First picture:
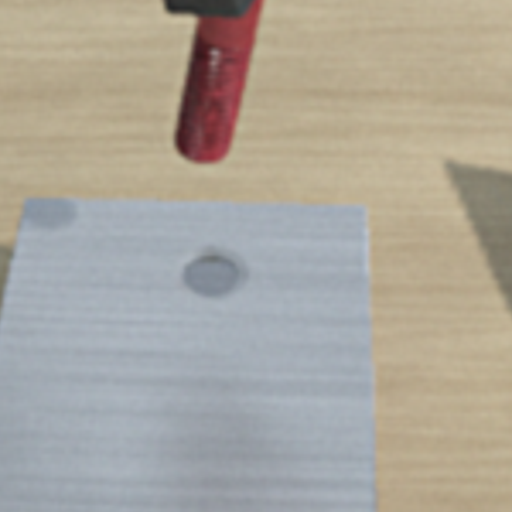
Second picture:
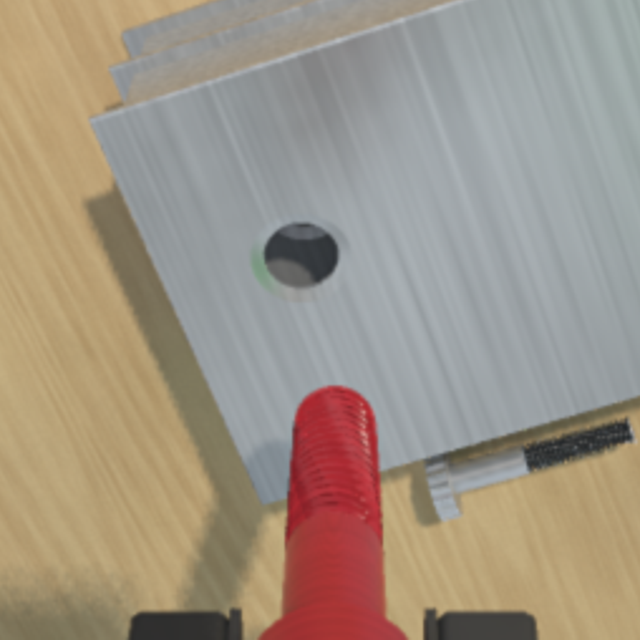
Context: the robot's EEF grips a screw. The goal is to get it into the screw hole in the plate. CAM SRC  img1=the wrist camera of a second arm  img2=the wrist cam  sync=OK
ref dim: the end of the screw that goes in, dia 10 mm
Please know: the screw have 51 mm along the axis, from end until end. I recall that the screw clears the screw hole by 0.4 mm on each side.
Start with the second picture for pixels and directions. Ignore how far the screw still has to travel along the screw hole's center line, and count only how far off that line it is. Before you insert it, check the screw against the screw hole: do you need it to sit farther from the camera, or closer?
Farther
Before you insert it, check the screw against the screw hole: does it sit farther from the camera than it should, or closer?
Closer
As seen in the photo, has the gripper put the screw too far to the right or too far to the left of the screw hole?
It has put it too far to the right.
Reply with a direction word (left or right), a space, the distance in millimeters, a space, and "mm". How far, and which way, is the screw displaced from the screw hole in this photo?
right 5 mm
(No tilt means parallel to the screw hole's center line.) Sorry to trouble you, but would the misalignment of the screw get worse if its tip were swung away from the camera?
Yes
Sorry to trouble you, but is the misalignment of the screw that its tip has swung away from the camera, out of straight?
Yes
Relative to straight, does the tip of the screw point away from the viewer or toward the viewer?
away
